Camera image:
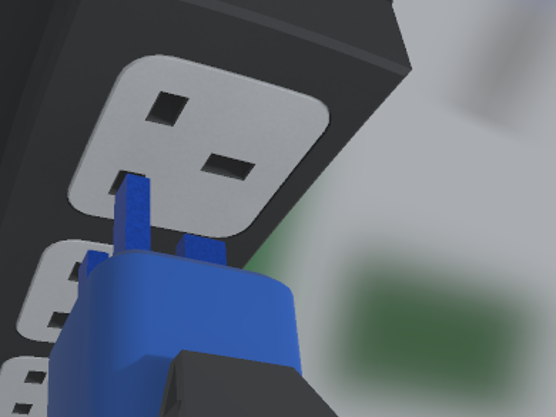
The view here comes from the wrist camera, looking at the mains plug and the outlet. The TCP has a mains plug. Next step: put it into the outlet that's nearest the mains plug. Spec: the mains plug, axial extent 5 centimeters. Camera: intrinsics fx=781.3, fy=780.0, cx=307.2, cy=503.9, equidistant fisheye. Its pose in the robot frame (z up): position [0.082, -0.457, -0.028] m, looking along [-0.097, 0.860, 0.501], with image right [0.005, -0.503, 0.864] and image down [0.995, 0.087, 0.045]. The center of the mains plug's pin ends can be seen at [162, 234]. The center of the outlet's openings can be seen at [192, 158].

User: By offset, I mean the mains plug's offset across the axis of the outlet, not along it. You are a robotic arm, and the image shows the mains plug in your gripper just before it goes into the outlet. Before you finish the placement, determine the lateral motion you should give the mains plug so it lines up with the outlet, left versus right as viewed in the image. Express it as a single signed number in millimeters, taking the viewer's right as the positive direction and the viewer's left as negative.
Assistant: +6.1 mm

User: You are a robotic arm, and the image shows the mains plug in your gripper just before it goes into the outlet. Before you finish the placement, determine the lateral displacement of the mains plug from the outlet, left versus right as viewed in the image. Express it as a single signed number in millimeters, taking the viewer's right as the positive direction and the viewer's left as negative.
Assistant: -6.1 mm

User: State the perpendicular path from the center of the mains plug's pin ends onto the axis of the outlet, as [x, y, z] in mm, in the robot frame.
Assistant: [-0.6, -2.5, 5.5]

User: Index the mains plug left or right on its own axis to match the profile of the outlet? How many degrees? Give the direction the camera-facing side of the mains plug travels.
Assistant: Left, 1°
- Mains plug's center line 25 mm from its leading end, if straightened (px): [166, 355]

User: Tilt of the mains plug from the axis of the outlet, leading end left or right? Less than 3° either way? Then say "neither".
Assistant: neither

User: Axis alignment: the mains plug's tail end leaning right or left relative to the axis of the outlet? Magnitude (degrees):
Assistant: Left, 1°
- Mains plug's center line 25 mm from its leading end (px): [164, 355]

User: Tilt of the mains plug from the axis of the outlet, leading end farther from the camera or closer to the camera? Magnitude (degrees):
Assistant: 0°

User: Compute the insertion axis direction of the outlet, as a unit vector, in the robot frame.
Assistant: [-0.98, 0.22, 0.00]
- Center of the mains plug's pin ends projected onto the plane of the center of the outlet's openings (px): [160, 161]

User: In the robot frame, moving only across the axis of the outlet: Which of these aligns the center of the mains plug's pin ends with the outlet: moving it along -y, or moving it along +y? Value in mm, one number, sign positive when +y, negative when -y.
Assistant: -2.5
